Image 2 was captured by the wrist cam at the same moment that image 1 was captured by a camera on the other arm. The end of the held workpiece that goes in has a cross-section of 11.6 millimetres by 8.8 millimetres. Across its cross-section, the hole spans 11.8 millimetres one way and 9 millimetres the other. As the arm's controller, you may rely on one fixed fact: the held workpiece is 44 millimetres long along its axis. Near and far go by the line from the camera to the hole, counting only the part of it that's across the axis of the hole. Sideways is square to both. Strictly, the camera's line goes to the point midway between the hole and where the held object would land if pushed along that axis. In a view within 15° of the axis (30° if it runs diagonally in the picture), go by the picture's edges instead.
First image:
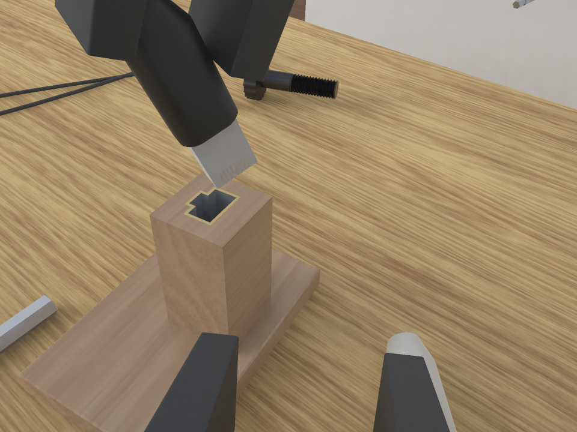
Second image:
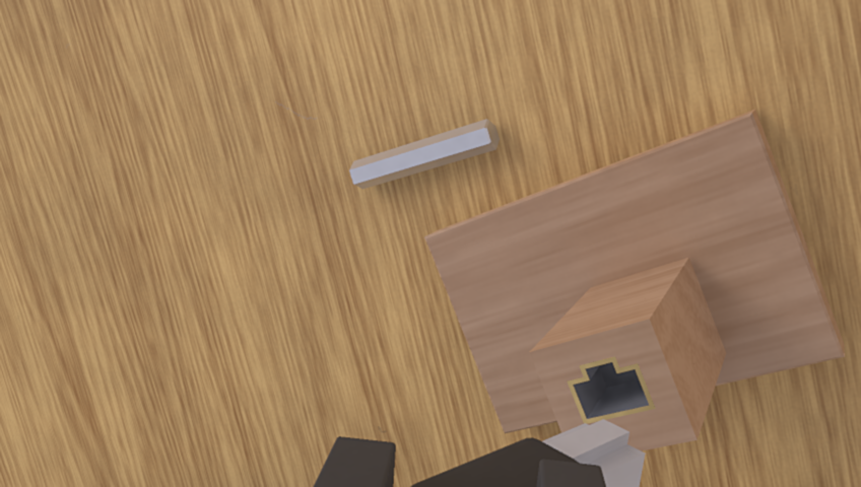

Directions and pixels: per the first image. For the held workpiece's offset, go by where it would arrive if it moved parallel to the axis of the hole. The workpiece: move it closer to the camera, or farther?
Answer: Farther
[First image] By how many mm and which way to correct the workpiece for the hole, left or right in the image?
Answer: 5.4 mm left
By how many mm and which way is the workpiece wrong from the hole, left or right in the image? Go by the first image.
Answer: 5.4 mm right
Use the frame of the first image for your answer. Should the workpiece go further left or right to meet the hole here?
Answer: left
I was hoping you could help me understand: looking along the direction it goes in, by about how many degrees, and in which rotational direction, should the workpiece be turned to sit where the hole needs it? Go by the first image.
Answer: 30° counterclockwise
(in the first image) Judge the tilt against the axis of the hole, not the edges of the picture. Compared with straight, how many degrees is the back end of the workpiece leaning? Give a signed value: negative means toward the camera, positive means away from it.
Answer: -7°
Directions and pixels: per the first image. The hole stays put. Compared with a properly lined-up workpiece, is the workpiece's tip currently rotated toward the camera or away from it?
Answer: The tip is rotated 7° away from the camera.
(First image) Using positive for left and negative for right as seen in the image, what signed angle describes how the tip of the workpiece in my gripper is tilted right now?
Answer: -21°
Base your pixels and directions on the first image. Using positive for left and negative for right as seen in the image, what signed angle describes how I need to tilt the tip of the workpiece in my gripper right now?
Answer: 21°
